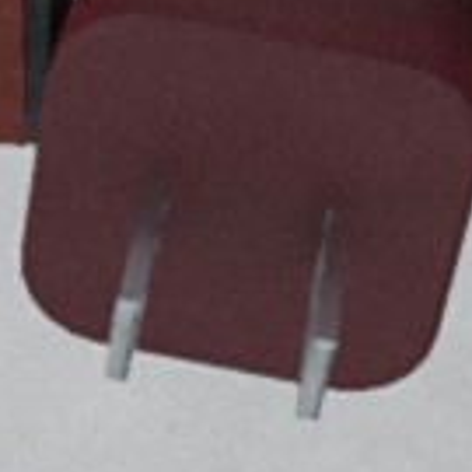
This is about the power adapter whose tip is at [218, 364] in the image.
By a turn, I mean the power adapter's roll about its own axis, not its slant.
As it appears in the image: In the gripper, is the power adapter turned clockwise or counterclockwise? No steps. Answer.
Clockwise
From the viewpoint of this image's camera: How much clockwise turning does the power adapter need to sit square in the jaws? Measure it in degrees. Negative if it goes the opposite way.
-8
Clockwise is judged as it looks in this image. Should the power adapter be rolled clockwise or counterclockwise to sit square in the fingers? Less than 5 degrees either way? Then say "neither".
Counterclockwise
